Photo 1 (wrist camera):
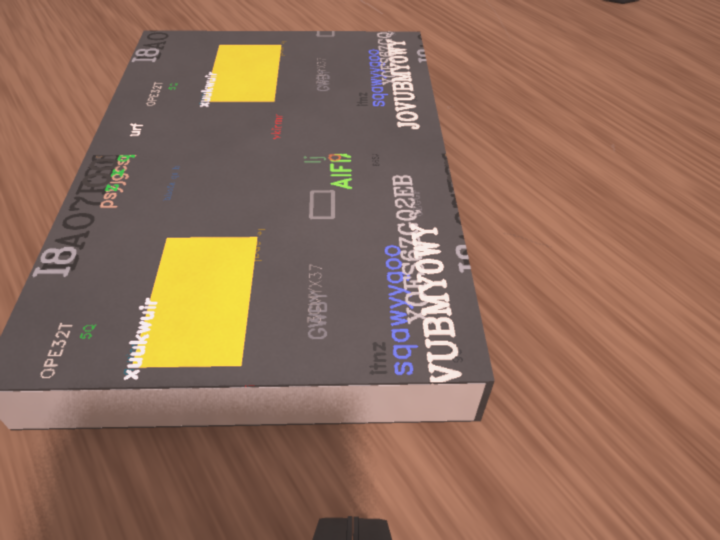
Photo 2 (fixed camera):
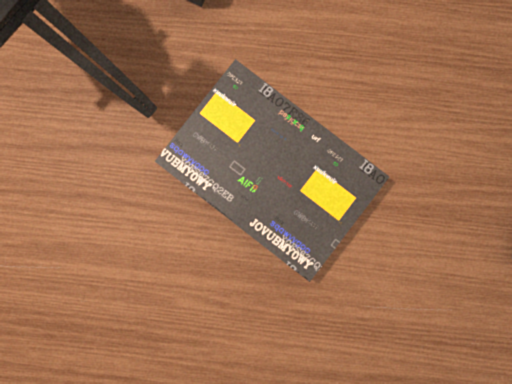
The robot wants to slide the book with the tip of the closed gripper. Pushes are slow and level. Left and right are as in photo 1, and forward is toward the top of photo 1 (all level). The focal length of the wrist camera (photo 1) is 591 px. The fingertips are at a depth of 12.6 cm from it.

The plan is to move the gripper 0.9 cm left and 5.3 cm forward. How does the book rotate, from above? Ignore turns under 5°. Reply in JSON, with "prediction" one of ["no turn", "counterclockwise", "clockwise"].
{"prediction": "no turn"}
